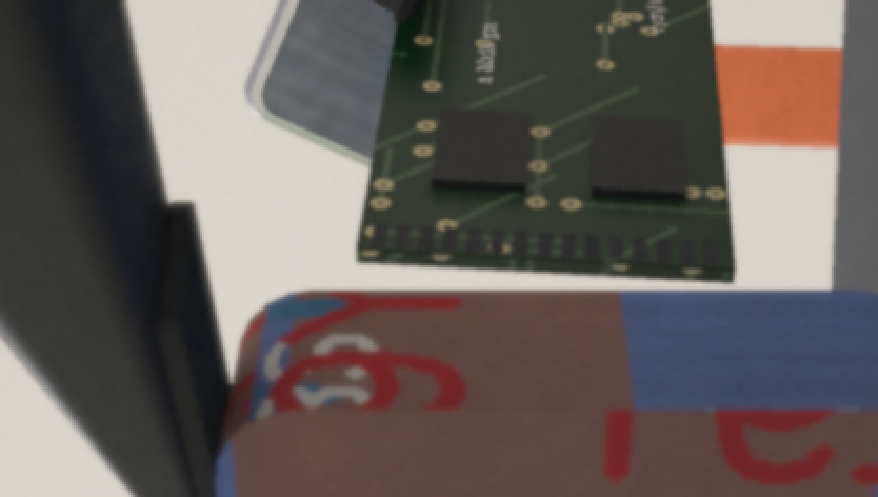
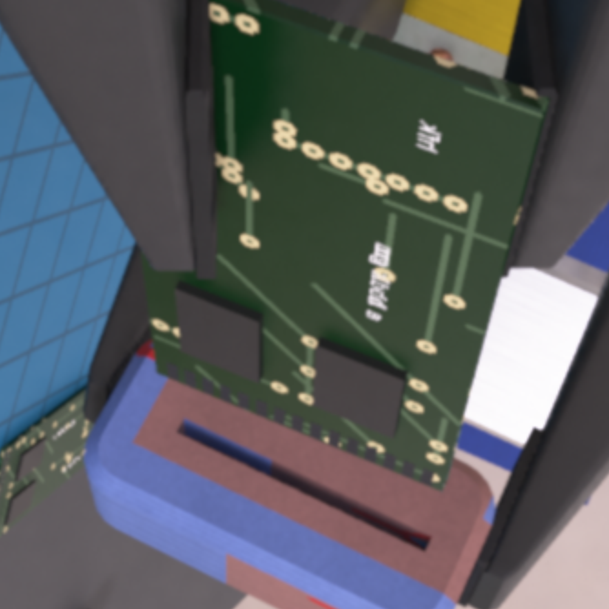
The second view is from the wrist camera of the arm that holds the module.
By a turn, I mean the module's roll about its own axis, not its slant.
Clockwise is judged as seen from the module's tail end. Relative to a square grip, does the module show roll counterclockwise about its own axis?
no
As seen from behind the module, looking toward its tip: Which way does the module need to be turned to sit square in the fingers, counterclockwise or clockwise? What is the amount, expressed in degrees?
counterclockwise, 25°
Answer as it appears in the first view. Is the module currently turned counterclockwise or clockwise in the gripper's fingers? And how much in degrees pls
counterclockwise, 25°
